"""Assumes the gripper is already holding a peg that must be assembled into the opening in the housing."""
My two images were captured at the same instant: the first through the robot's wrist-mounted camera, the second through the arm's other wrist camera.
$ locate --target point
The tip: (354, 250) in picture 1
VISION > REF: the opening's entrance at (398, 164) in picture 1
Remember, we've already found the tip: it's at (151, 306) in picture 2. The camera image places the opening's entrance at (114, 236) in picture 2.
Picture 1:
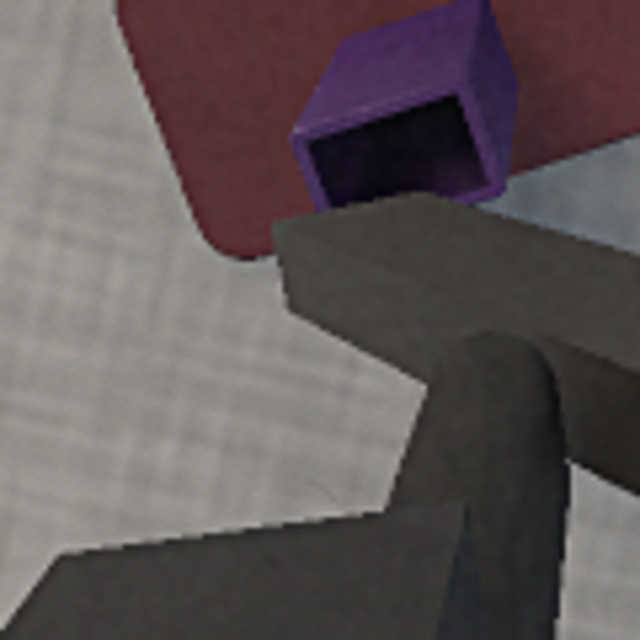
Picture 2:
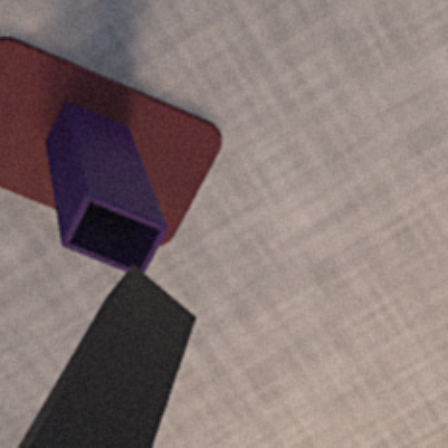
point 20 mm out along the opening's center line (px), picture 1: (384, 205)
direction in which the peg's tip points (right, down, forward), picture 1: [-0.36, -0.15, 0.92]
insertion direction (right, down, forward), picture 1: [-0.02, -0.29, 0.96]
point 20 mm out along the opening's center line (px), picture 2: (127, 281)
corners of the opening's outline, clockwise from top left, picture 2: (90, 201), (160, 230), (139, 271), (68, 243)
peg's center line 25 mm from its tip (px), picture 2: (125, 361)
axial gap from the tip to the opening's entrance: 0.030 m
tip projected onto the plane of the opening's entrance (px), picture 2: (129, 236)
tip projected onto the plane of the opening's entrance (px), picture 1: (377, 185)

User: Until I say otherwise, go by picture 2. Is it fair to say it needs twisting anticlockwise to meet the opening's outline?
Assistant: Yes

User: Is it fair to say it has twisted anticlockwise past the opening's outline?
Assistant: No

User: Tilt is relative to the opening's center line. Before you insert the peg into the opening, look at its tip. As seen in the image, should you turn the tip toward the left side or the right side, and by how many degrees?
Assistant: The left side, 17 degrees

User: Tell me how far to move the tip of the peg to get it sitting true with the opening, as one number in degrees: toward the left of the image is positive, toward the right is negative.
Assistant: 17°

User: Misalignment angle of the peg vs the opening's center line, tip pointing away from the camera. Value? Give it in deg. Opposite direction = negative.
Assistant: 14

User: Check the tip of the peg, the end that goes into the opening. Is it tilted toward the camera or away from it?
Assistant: Away from it

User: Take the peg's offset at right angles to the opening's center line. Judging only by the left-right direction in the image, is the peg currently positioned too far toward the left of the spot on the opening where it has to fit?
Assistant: No

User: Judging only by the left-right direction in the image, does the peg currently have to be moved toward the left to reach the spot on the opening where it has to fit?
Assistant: Yes

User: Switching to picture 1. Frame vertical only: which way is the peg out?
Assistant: Toward the bottom
